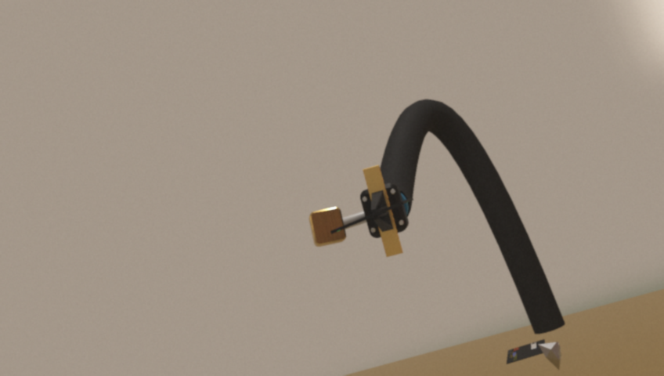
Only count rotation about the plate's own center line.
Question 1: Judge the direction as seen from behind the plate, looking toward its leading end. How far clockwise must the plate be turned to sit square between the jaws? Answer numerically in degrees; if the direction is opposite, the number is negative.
-7
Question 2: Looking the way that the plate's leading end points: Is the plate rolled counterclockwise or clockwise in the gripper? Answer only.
clockwise
